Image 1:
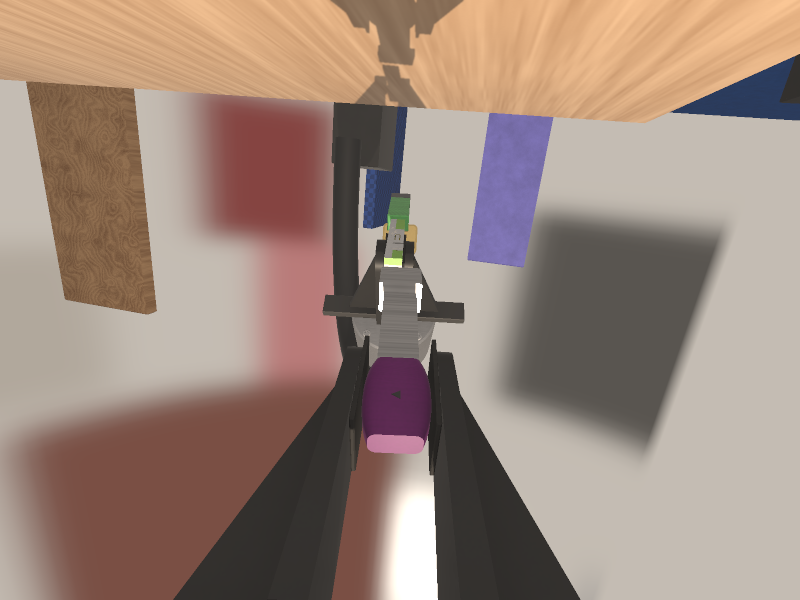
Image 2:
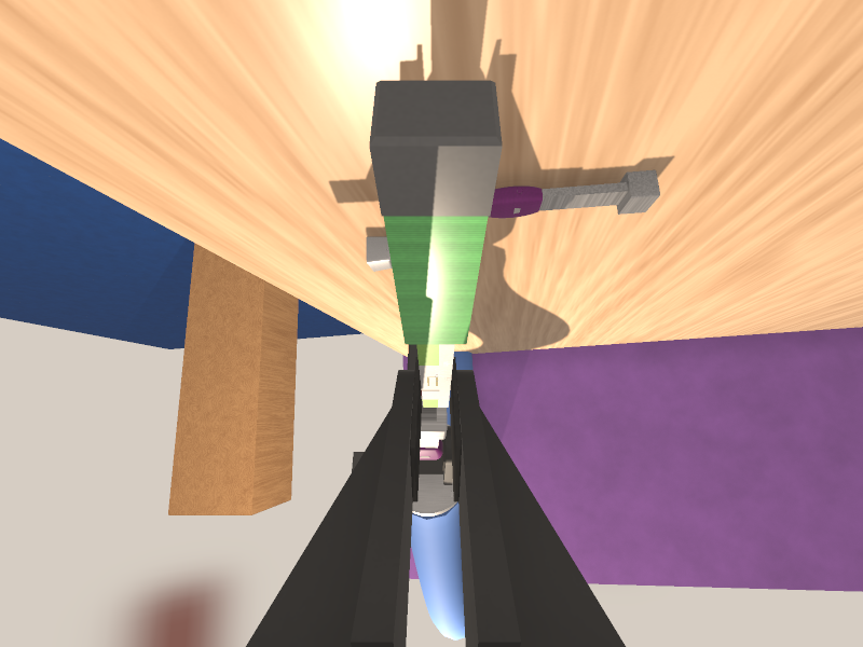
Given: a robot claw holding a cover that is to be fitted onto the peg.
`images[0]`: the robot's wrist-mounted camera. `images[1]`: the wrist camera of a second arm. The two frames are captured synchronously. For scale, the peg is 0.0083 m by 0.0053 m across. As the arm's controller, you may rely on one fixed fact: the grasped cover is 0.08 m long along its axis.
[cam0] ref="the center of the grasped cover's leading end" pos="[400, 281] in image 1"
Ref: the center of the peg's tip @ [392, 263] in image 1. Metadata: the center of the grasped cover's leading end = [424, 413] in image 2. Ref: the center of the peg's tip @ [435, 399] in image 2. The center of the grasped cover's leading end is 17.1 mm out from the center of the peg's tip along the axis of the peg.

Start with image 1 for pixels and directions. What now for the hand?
Move the cover 4 mm left. Then push it straight on.
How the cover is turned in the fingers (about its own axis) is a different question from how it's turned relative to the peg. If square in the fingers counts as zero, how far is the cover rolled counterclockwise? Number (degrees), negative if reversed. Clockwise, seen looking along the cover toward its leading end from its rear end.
0
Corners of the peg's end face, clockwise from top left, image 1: [384, 257], [402, 258], [401, 269], [383, 268]
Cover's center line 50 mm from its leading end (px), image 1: [398, 360]
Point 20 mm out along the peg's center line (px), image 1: [390, 283]
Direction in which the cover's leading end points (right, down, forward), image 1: [0.01, -0.54, 0.84]
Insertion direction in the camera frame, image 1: [0.03, -0.52, 0.86]
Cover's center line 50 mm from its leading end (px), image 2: [425, 441]
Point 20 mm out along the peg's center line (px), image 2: [435, 414]
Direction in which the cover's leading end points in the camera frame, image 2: [0.02, -0.47, -0.88]
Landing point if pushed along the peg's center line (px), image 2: [423, 400]
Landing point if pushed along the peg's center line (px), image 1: [401, 264]
